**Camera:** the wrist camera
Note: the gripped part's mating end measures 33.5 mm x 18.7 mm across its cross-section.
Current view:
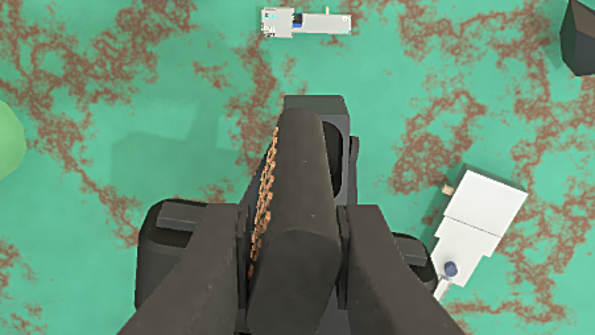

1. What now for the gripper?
Twist the gripped part 16° anticlockwise, as seen from its rear end. Move the gripped part 8.7 mm to the right and 8.3 mm away from the viewer. Then push it straight in.
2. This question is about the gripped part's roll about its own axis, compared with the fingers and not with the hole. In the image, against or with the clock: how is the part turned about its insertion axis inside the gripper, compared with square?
with the clock
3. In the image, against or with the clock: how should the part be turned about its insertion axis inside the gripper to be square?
against the clock
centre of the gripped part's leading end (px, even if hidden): (293, 146)
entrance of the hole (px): (315, 163)
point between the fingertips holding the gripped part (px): (292, 239)
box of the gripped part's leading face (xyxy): [266, 107, 321, 182]
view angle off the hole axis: 21°
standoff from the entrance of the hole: 0.1 mm
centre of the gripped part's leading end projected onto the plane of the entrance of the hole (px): (293, 146)
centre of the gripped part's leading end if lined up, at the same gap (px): (315, 163)
